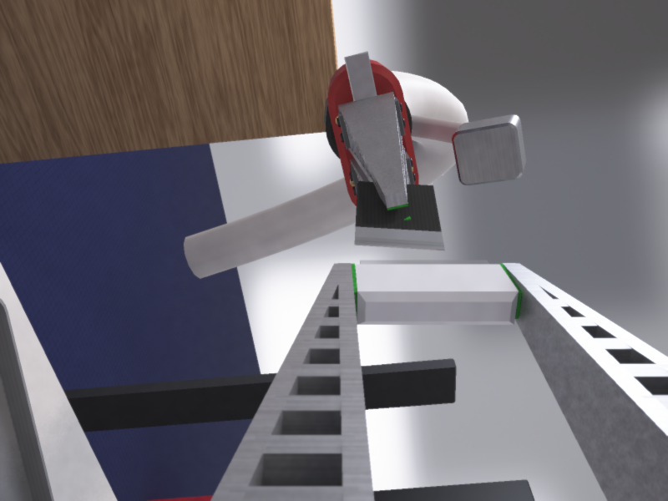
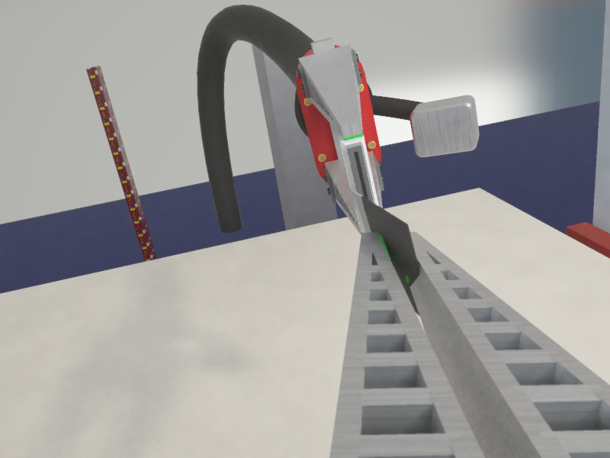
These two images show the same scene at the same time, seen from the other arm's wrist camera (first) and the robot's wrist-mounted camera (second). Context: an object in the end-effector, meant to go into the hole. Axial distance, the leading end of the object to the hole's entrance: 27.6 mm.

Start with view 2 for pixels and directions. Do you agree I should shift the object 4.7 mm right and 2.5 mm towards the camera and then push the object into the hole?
No. Swing the object's back end 14 degrees left and 2 degrees away from the camera, pivoting on its leading end. Turn it 2 degrees clockwise, as seen from its back end. Then make that move, and guide it straight in.

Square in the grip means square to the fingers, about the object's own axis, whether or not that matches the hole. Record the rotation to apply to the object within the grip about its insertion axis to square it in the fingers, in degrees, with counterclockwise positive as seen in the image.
-17°

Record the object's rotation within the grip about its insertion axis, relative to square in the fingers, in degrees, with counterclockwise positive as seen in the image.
+17°
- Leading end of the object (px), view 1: (399, 247)
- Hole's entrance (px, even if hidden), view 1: (422, 269)
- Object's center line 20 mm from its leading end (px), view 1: (397, 214)
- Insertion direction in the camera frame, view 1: [0.00, 0.37, -0.93]
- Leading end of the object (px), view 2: (362, 231)
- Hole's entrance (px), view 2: (364, 191)
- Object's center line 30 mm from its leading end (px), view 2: (401, 262)
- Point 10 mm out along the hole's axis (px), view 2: (368, 200)
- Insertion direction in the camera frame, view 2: [-0.01, -0.38, 0.93]
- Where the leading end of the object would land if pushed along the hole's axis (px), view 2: (354, 201)
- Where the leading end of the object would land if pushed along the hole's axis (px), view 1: (410, 284)

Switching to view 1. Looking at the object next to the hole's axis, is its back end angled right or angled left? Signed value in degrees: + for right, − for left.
+8

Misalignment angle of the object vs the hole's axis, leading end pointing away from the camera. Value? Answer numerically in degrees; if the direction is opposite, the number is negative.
+12

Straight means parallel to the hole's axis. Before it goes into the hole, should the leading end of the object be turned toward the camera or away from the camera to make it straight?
toward
